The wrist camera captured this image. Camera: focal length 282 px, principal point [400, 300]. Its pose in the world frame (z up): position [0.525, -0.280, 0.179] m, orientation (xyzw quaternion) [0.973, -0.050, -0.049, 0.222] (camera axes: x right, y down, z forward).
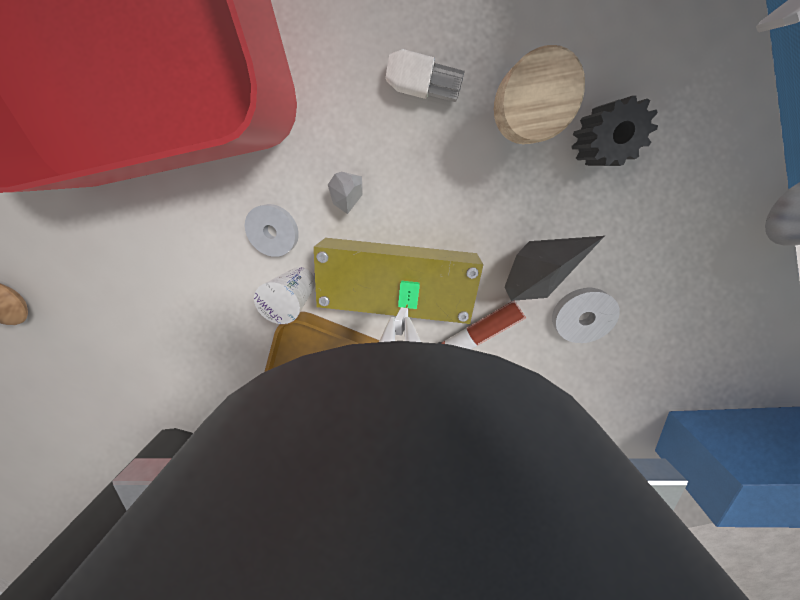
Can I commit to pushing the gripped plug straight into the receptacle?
Not yet. Tilt the gripped plug's tail end 10 degrees to the right, pivoting on its tip. Roll it 5 degrees clockwise, as seen from its tail end. Move the gripped plug 0.6 mm further from the camera. Then guide it straight in.

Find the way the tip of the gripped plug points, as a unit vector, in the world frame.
[0.18, -0.01, -0.98]

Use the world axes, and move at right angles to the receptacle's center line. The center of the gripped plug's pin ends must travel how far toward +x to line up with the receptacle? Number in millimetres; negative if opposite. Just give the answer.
-0.1

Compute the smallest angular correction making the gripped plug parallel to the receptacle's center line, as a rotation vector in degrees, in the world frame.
[0, 10, 0]

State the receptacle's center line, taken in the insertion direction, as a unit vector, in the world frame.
[0.00, 0.00, -1.00]

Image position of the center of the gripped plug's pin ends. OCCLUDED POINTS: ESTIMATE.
[407, 309]

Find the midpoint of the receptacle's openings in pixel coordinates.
[408, 295]

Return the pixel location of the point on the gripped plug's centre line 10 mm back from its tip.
[402, 318]

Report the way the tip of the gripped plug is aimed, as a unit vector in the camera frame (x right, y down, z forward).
[0.25, -0.44, 0.86]

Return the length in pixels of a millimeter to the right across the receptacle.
1.7

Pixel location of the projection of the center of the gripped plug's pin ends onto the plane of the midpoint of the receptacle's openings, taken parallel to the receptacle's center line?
[408, 295]
